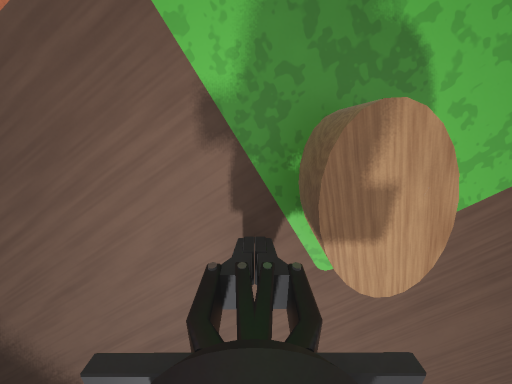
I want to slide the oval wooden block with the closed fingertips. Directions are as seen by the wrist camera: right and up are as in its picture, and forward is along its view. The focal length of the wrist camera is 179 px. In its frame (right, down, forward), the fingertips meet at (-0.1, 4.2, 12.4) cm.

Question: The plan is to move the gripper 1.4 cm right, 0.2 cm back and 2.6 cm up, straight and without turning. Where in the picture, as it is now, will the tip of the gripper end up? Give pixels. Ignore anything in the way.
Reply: (274, 215)

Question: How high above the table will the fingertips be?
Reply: 0.4 cm

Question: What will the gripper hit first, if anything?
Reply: The oval wooden block

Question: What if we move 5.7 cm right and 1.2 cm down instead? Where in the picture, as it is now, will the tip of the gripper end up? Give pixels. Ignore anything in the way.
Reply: (337, 270)
